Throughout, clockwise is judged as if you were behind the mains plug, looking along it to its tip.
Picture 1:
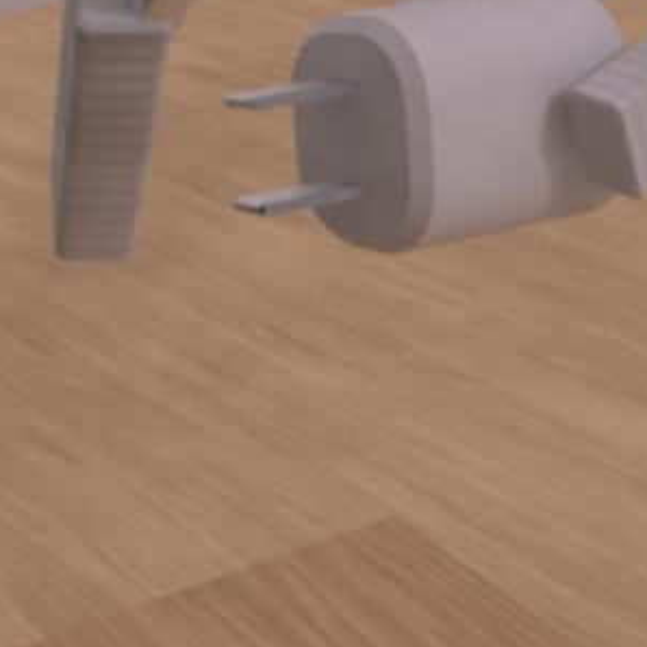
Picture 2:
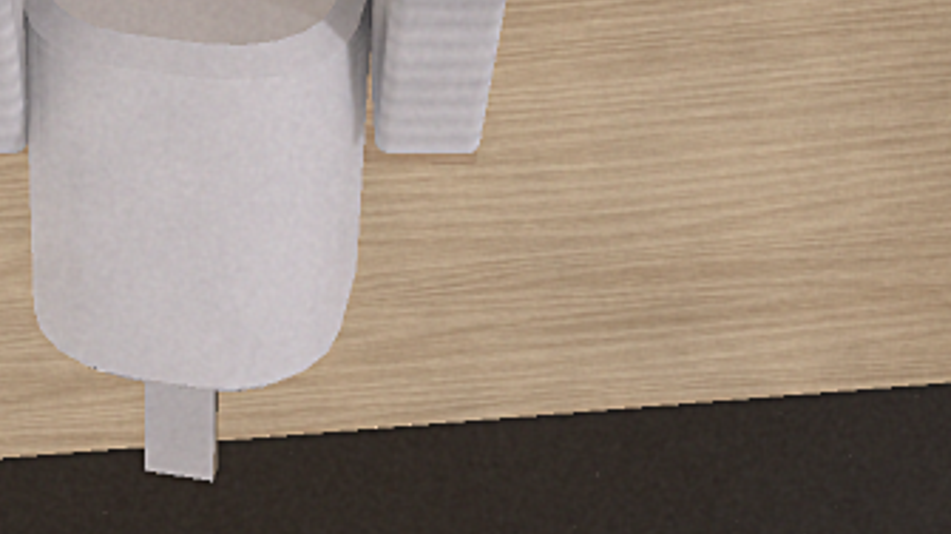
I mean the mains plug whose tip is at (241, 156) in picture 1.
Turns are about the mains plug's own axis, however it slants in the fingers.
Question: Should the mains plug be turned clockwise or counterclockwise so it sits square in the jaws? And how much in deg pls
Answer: Counterclockwise, 12.6°

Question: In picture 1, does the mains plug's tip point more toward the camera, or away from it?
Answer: Toward
